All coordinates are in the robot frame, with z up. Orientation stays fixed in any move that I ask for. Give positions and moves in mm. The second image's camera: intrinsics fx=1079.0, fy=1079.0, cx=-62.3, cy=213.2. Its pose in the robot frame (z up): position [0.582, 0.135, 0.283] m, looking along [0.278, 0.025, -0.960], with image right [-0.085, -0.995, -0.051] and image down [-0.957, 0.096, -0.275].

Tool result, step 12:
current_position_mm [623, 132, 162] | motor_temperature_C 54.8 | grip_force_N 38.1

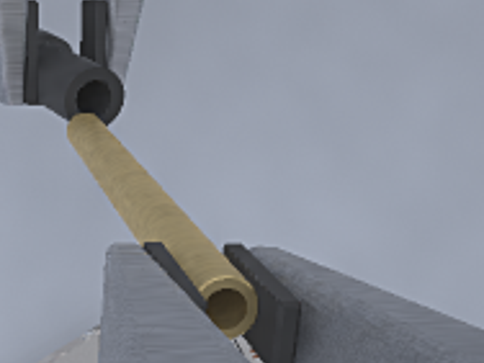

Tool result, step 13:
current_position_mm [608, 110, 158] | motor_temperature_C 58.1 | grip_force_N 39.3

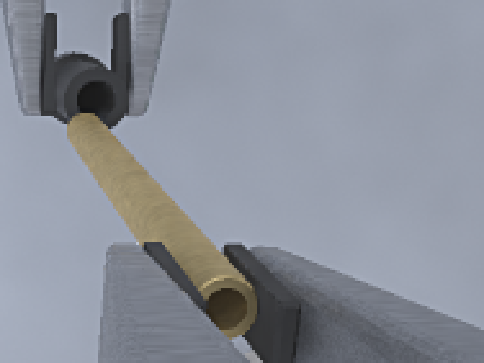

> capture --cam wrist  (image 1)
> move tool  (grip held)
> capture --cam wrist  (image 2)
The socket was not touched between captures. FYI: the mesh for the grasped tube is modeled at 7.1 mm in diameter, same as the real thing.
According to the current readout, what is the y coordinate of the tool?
110
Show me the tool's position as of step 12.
[623, 132, 162]
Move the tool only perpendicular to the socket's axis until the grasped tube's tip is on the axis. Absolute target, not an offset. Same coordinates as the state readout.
[613, 107, 160]
